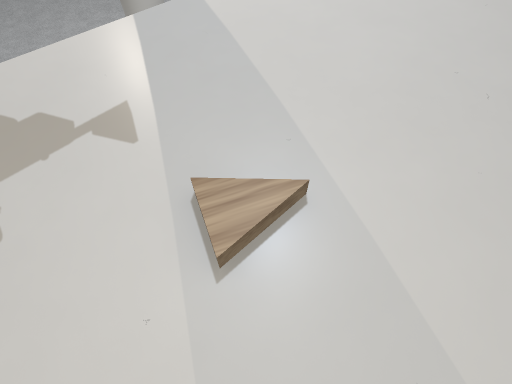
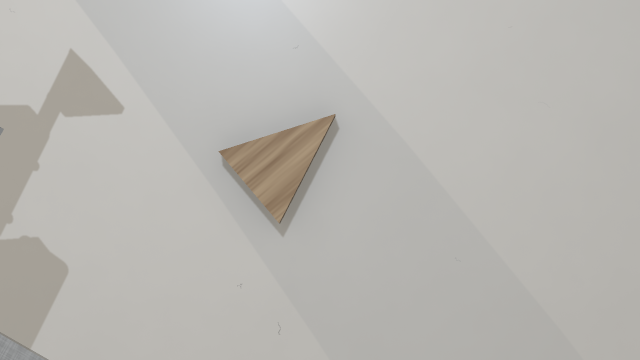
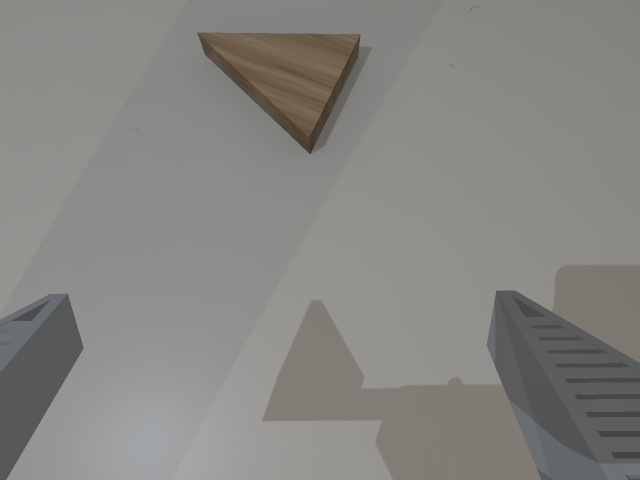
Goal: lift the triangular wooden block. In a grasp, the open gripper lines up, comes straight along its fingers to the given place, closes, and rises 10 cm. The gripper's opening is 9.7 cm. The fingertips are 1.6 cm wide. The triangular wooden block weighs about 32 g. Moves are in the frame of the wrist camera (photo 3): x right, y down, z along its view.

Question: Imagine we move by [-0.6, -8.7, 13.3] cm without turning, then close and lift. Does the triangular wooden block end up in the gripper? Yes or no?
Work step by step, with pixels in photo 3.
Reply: Open fingertips: [193, 102] and [389, 100]
Their height above the table: 2.9 cm
Way in: clear.
Between the pads: nothing. They close 0.7 cm to the side of it.
Answer: No

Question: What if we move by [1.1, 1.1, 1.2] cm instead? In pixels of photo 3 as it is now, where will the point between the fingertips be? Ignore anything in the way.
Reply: [328, 357]
